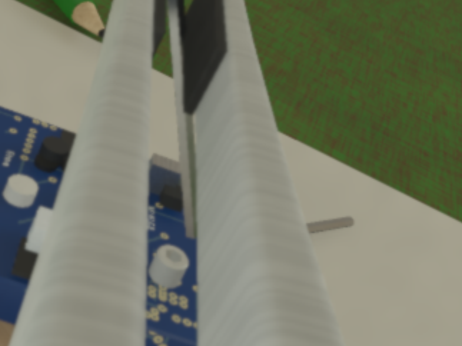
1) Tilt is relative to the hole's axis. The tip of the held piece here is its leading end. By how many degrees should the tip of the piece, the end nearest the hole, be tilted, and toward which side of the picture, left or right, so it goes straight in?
25° to the left
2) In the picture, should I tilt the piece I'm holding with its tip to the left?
Yes
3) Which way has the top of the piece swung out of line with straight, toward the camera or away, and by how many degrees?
Toward the camera, 8°
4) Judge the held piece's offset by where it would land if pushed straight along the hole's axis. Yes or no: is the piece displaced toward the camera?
Yes
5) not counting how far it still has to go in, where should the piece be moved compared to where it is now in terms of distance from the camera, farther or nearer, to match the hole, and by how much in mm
farther, 5.5 mm
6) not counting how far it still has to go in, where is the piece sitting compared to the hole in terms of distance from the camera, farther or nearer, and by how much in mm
nearer, 5.5 mm
